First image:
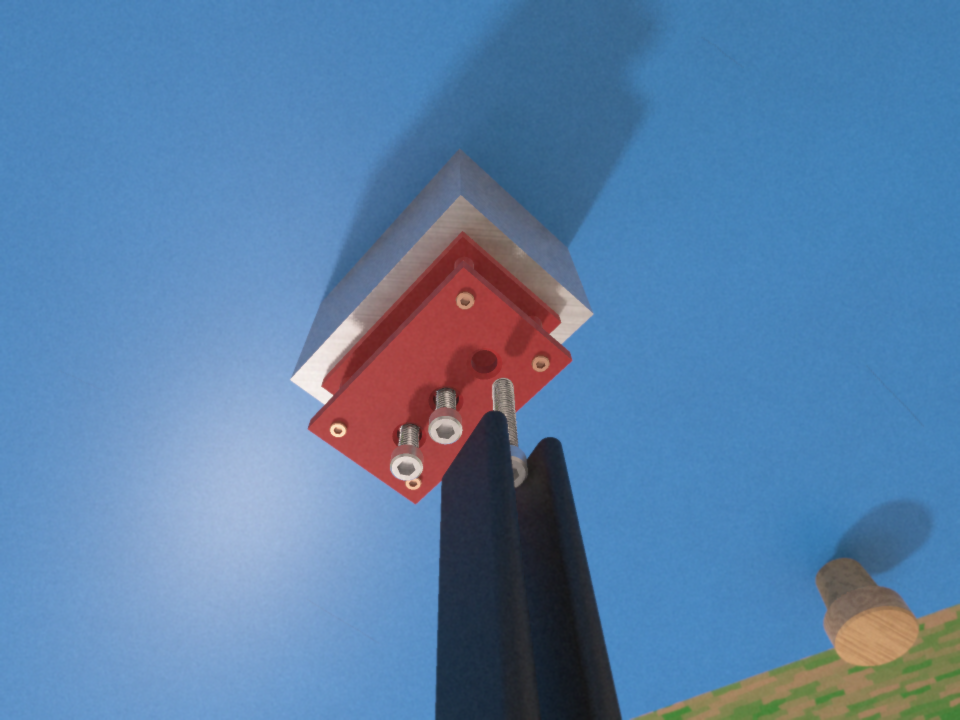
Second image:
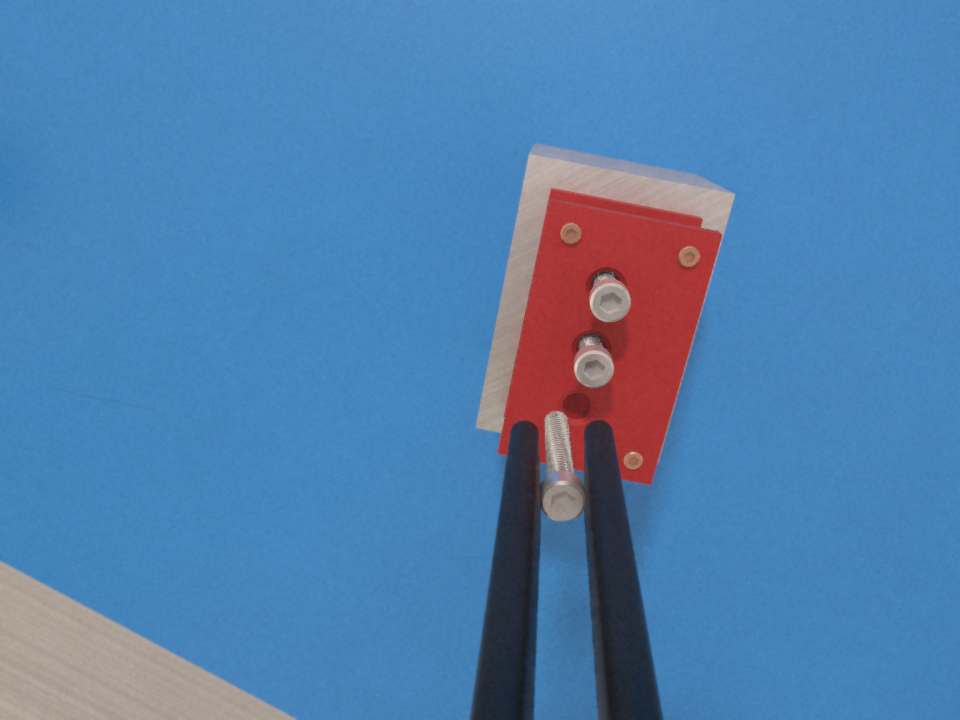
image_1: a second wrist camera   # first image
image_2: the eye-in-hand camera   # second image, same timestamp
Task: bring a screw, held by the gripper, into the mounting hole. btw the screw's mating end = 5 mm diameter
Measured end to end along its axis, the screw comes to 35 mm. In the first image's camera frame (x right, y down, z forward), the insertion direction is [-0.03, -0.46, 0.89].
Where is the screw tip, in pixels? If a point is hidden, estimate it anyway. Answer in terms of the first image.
[502, 386]
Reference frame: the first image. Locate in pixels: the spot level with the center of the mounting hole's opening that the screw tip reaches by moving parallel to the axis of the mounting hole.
[501, 371]
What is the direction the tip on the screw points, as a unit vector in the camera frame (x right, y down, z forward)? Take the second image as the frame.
[0.06, -0.31, 0.95]
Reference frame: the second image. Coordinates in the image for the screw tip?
[556, 421]
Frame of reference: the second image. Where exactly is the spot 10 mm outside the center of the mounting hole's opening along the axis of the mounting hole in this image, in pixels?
[578, 425]
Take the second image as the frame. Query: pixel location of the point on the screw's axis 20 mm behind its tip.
[559, 463]
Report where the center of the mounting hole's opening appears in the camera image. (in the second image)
[577, 407]
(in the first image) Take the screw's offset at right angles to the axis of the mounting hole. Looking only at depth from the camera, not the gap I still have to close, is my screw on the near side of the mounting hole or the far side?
It's on the far side.
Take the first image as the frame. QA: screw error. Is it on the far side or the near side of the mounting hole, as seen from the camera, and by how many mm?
Far side, 3 mm
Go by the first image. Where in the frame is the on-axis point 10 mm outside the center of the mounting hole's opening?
[485, 384]
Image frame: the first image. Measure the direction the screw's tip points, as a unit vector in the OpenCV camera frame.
[0.00, -0.44, 0.90]
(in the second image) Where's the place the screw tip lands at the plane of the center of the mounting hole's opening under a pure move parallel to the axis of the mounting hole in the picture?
[556, 408]
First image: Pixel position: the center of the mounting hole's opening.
[484, 364]
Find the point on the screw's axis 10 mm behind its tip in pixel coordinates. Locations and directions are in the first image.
[504, 408]
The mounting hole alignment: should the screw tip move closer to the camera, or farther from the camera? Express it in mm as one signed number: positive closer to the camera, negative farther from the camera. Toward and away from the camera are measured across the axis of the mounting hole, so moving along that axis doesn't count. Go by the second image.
0
